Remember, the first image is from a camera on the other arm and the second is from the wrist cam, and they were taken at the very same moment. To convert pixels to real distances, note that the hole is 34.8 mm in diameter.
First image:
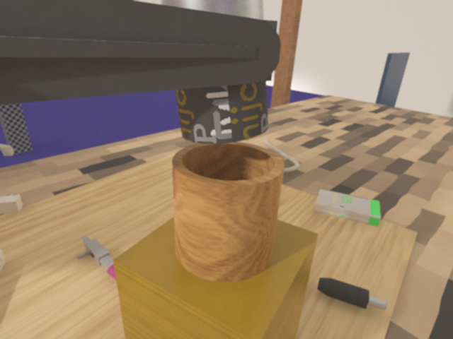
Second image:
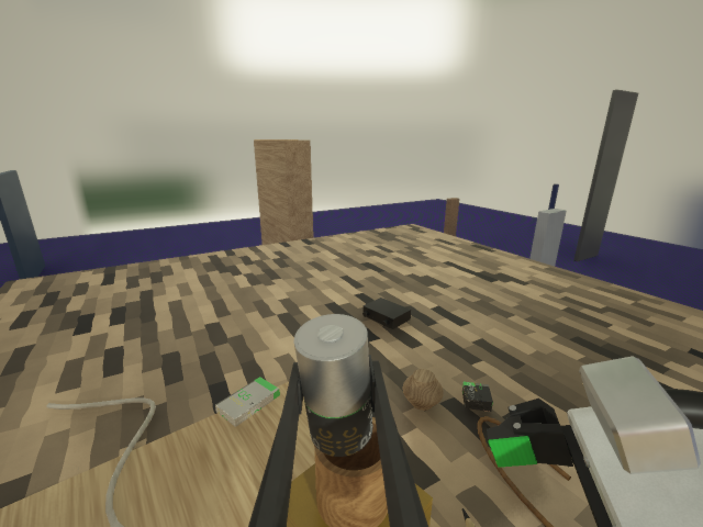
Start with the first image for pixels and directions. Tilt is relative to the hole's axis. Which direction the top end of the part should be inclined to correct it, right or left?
It should be inclined to the right.
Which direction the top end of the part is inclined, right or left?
It is inclined to the left.
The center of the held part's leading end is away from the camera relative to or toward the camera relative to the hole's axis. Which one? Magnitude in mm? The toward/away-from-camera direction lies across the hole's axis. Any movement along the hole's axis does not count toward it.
Away, 6.2 mm
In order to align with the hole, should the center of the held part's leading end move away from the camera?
No
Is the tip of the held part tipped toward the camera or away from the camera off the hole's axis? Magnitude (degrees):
Toward, 2°
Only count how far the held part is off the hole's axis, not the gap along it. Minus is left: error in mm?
-1.7 mm
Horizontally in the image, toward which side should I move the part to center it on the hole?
The right.
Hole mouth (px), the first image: [228, 159]
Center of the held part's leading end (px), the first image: [225, 130]
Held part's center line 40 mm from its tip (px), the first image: [213, 13]
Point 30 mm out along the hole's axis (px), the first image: [232, 77]
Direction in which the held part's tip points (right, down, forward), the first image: [0.10, 0.92, 0.39]
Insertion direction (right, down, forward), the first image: [-0.04, 0.91, 0.42]
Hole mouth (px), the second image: [353, 441]
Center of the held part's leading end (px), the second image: [341, 427]
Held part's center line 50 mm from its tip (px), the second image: [332, 353]
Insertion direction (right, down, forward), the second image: [-0.01, 0.94, 0.33]
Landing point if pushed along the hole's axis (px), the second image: [341, 441]
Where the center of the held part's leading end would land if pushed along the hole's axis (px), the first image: [224, 153]
